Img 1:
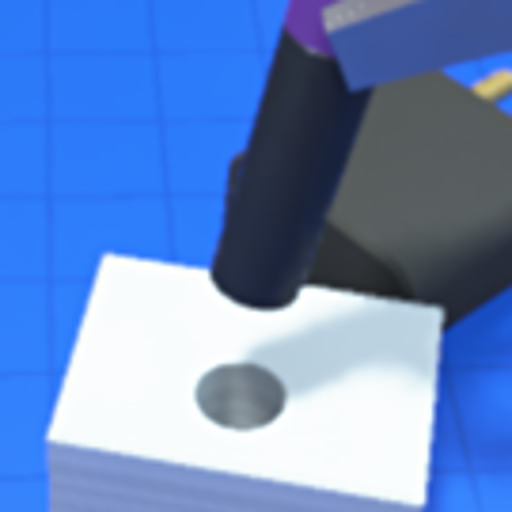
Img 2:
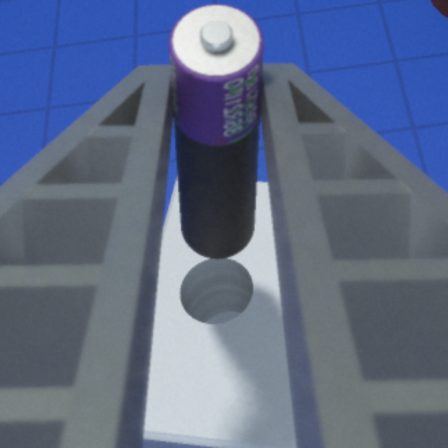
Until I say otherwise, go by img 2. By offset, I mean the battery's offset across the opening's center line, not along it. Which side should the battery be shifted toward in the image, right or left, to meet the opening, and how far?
Left, 2.2 mm

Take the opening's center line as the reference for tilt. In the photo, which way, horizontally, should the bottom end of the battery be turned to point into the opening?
Right

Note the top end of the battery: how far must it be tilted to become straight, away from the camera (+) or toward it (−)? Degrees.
10.8°

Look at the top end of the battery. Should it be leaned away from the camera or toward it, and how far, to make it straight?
Away from the camera, 10.8 degrees
